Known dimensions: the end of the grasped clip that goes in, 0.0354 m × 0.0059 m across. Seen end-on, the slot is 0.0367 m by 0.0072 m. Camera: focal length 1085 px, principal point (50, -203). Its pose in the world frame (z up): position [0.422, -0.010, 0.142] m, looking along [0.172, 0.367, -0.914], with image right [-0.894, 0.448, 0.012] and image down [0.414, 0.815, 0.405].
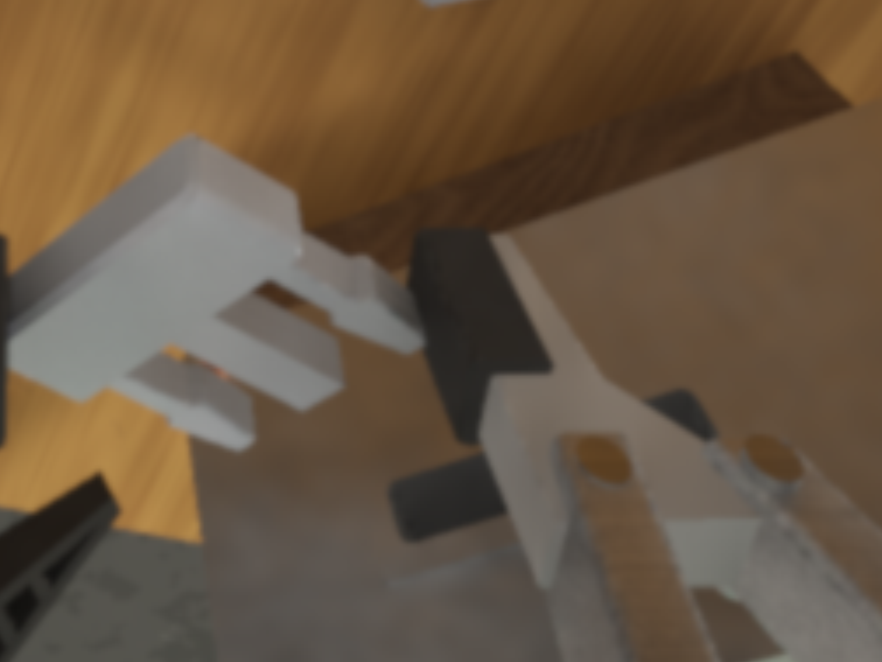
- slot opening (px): (546, 465)
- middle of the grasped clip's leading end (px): (323, 376)
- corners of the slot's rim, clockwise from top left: (383, 483), (689, 385), (726, 445), (402, 546)
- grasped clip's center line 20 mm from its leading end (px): (194, 308)
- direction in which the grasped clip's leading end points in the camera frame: [0.80, 0.53, 0.27]
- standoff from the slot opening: 13.4 mm
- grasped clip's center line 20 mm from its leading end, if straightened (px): (260, 266)
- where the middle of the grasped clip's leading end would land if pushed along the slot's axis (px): (361, 442)

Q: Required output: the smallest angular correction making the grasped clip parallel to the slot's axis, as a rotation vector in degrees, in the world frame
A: [1, 0, -27]

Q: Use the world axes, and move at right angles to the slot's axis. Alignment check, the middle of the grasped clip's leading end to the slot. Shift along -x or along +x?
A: -x

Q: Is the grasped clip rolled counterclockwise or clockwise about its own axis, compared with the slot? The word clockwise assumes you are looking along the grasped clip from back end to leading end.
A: clockwise

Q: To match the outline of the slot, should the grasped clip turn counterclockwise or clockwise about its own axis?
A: counterclockwise

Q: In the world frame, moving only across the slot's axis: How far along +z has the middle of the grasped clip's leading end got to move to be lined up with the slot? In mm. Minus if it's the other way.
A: 9.2

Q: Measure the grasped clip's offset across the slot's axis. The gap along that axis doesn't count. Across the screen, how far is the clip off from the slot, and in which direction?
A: 18.1 mm to the left

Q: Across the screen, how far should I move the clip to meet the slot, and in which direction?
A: 18.1 mm to the right

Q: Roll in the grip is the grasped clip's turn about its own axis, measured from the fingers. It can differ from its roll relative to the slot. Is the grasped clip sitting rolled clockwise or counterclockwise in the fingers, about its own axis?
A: clockwise

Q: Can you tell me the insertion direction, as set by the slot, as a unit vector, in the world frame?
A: [0.00, 1.00, 0.00]

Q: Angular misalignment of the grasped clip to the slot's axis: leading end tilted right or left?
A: right

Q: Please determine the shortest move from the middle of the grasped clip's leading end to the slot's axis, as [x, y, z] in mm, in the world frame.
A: [-19.6, 0.0, 9.2]

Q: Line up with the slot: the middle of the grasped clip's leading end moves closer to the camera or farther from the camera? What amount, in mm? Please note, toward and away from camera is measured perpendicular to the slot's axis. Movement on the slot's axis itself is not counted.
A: 11.8 mm closer
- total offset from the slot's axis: 21.6 mm
